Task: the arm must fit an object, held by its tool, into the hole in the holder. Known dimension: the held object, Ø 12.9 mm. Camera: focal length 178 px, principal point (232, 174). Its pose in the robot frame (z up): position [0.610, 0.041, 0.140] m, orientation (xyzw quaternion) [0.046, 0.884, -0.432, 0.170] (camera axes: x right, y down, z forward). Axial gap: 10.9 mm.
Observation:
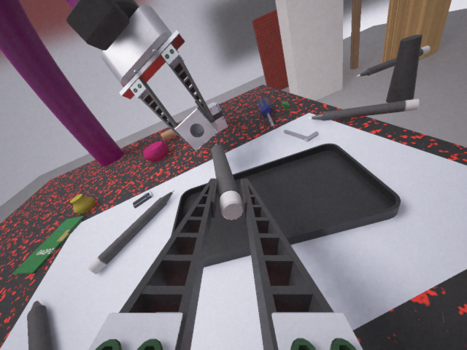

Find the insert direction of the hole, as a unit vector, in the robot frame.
[0.22, -0.96, -0.15]
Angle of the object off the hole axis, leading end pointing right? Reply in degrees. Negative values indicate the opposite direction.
-4
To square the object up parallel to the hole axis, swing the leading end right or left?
Right
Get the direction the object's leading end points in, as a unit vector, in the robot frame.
[0.27, -0.95, -0.11]
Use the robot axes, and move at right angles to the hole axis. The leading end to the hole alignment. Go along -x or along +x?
+x
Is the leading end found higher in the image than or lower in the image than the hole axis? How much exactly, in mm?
Lower, 14 mm
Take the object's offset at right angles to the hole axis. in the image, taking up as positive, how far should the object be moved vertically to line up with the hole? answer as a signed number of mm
+14 mm
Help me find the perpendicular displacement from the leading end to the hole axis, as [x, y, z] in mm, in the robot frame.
[15.4, 0.1, 20.8]
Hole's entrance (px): (197, 130)
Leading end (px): (216, 144)
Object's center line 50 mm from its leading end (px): (220, 160)
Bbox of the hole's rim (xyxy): [190, 123, 204, 137]
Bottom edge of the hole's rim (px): (197, 137)
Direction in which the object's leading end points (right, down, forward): [-0.16, -0.45, 0.88]
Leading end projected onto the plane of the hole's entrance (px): (216, 142)
